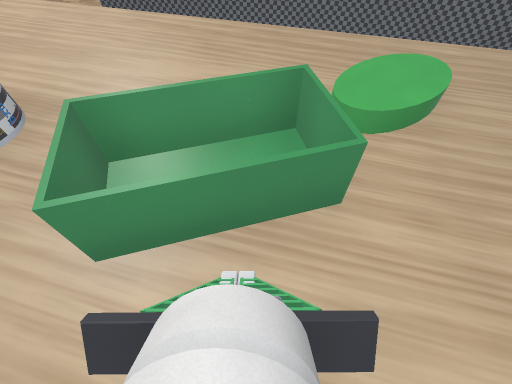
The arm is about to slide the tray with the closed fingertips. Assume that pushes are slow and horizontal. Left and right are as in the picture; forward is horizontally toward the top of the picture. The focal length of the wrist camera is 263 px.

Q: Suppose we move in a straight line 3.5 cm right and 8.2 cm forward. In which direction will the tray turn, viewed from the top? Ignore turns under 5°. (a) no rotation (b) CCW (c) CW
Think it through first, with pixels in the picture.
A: The push goes from (238, 278) to (289, 170).
In the picture, it goes mostly up.
The center of mass is at (211, 161). Projected to the push's height, it's at (214, 175).
The push's line passes right of the center of mass.
Pushing up, right of the center of mass, turns it counterclockwise.
Answer: b
